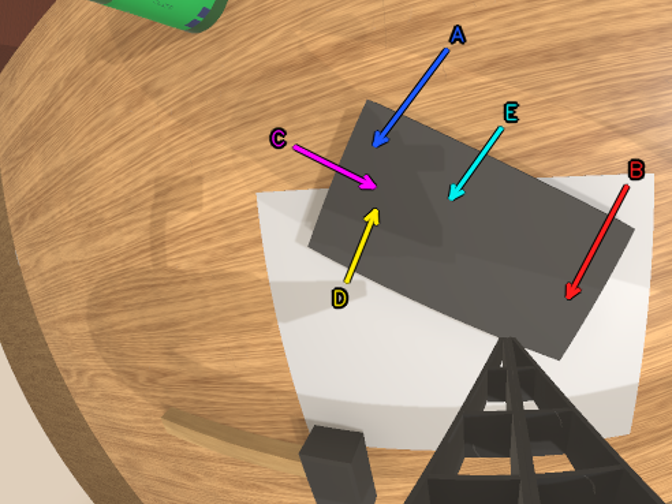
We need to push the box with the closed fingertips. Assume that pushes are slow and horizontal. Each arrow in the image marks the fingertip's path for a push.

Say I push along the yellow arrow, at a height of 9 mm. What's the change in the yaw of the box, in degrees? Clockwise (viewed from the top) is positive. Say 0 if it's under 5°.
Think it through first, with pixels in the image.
The push goes from (347, 281) to (375, 211).
In the image, it goes mostly up.
The center of mass is at (469, 235).
The push's line passes left of the center of mass.
Pushing up, left of the center of mass, turns it clockwise.
Answer: 20
